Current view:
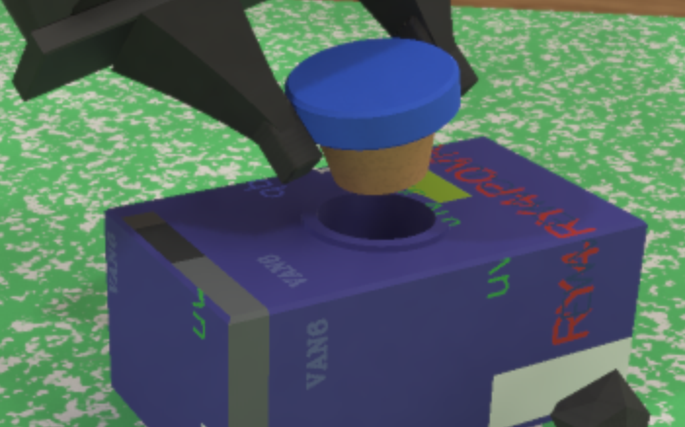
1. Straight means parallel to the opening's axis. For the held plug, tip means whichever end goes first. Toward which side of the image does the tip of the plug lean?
Right

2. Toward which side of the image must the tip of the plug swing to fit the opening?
Left

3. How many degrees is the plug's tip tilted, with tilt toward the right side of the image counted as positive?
8°

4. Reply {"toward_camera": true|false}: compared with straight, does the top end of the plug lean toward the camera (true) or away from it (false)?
{"toward_camera": true}

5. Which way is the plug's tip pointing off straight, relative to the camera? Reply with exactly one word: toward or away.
away
